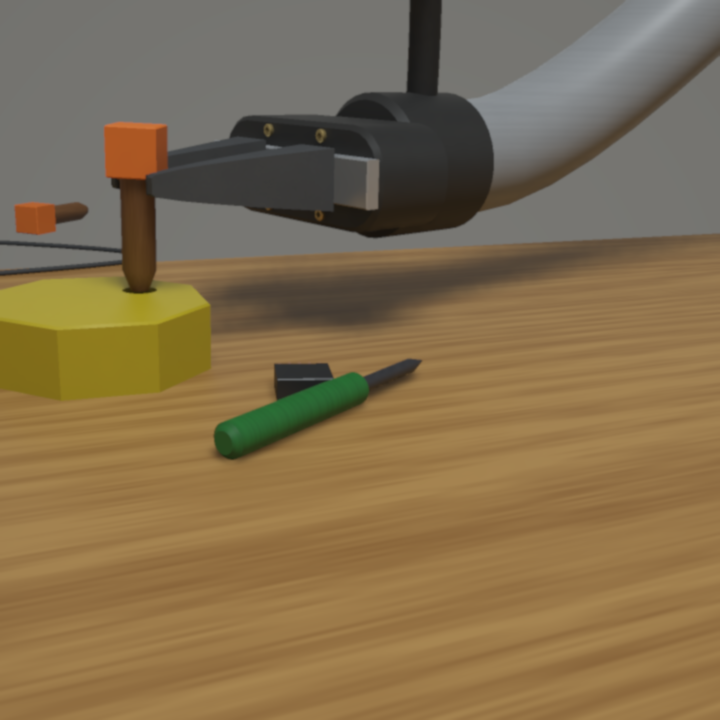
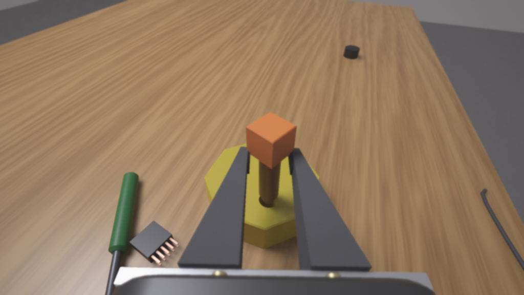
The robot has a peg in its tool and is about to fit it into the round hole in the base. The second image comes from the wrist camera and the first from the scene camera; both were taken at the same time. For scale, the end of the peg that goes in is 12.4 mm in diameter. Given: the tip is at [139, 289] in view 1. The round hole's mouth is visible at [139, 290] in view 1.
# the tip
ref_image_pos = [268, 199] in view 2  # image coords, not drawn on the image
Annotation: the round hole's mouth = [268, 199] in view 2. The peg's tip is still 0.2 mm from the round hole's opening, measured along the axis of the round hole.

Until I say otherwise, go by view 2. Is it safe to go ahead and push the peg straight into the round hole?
Yes. It's lined up and straight, so push it straight in.
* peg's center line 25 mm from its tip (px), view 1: [138, 222]
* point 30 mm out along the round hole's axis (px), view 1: [136, 208]
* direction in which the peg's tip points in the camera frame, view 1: [-0.05, 0.95, 0.30]
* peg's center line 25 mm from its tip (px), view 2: [269, 173]
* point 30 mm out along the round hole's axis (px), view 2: [271, 167]
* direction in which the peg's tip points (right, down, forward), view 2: [-0.01, 0.74, 0.67]
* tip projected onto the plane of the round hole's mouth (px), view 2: [268, 199]
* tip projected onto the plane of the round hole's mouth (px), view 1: [139, 290]
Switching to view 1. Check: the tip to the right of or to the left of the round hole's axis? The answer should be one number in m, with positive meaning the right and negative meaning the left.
0.0001
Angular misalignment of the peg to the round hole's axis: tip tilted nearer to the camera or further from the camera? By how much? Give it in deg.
1.3 degrees further
